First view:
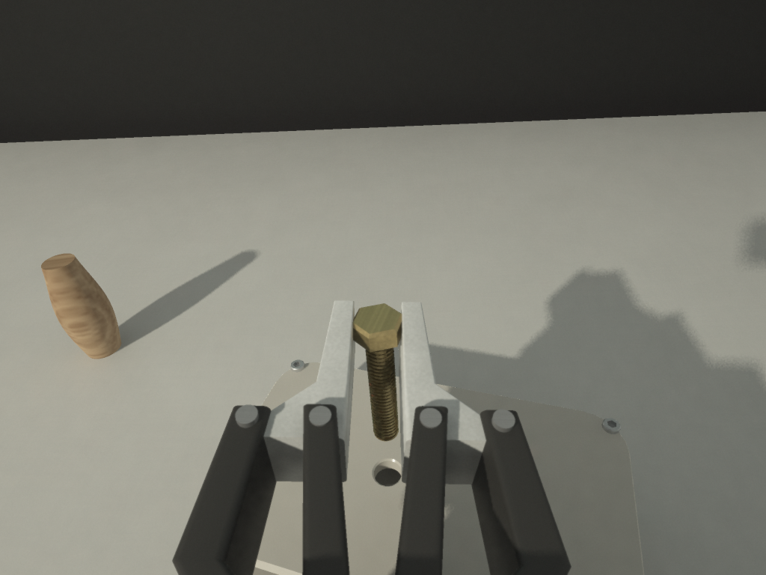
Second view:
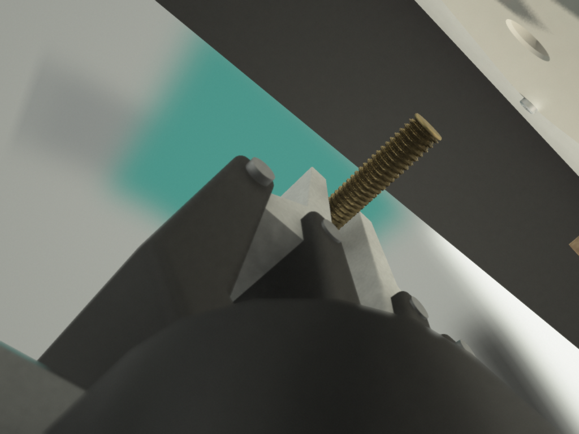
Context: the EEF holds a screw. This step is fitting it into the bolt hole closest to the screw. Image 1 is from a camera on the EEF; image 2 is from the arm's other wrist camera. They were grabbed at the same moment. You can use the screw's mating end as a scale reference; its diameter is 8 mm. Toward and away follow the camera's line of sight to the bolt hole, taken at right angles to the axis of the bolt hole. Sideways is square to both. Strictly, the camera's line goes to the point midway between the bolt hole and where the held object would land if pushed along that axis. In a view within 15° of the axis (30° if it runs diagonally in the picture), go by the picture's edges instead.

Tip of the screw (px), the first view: (386,431)
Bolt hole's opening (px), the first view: (387,472)
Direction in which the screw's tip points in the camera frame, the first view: [0.05, 0.81, 0.59]
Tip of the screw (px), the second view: (429,125)
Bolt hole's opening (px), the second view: (527,40)
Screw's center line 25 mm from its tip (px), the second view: (346,202)
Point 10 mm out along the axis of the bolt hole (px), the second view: (479,84)
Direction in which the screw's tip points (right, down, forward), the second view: [0.62, -0.62, -0.48]
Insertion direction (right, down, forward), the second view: [0.62, -0.62, -0.48]
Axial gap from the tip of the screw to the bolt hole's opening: 21.3 mm
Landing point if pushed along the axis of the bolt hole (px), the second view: (524,38)
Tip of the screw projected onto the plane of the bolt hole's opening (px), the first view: (389,471)
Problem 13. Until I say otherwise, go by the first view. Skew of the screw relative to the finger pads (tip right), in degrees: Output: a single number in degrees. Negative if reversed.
4
